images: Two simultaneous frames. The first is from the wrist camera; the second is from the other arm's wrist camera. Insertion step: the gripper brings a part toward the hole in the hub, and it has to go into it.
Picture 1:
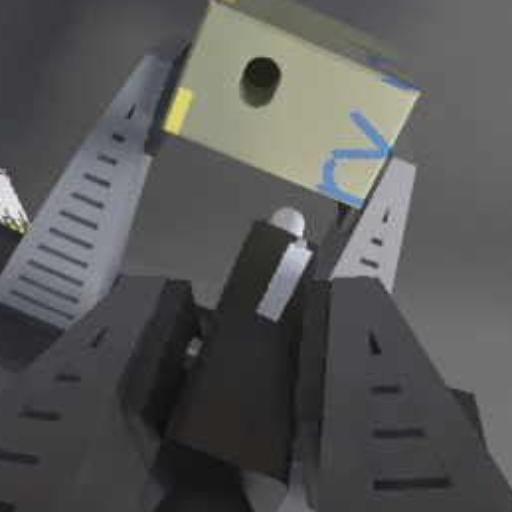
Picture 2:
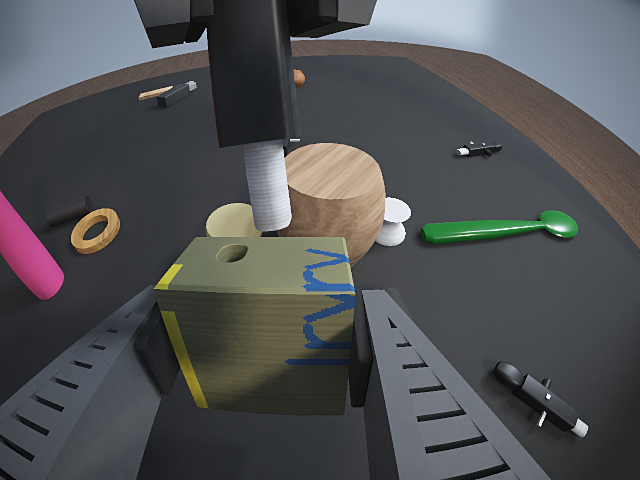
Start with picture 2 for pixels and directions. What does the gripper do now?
Tilt the part's back end 5° right and 5° to the near side, pivoting on its tip. Move the part 6.5 mm left and 15.6 mm to the far side. Then guide it straight in.
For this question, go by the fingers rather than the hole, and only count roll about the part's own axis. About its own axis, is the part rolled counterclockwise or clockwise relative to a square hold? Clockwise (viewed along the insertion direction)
Clockwise
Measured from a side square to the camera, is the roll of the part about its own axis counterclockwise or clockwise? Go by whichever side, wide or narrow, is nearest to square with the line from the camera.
Clockwise
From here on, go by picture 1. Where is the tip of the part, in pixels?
(284, 229)
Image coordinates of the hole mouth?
(258, 82)
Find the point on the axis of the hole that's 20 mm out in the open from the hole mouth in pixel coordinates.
(240, 132)
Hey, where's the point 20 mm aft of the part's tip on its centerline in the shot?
(261, 307)
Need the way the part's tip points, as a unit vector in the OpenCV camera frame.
[0.00, -0.31, 0.95]
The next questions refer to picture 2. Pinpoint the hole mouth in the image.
(232, 252)
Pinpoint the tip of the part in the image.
(274, 223)
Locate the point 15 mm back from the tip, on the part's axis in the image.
(257, 98)
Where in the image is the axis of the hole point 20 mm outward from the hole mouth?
(221, 139)
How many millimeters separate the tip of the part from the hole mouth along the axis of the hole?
10.8 mm
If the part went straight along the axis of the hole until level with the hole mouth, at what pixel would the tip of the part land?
(279, 296)
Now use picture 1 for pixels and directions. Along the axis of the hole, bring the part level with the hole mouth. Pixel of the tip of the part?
(288, 193)
